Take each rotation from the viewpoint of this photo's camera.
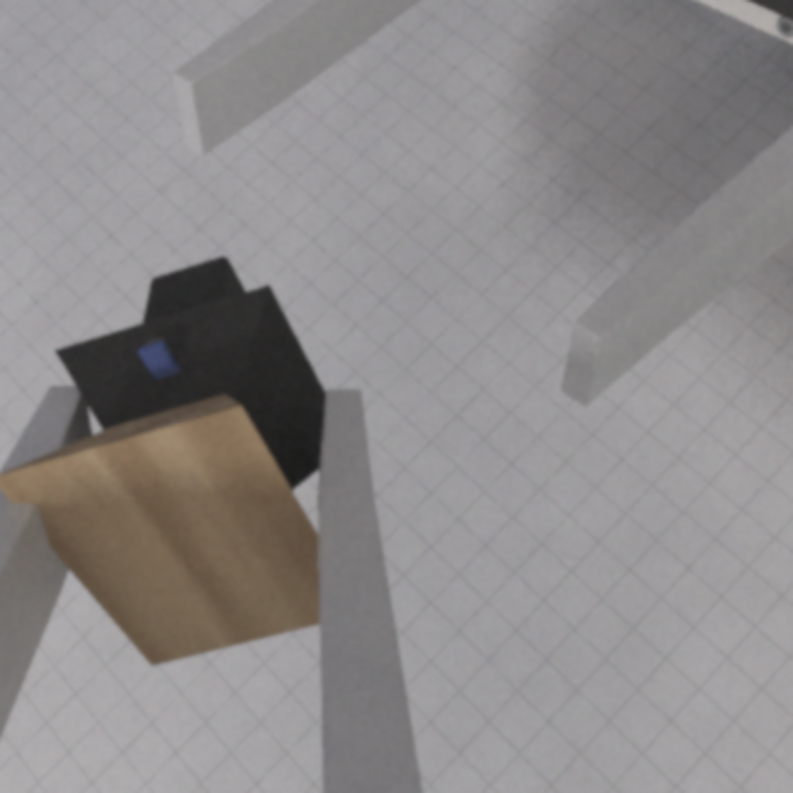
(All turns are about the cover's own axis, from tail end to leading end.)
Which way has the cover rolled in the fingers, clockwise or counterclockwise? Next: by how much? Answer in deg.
counterclockwise, 20°
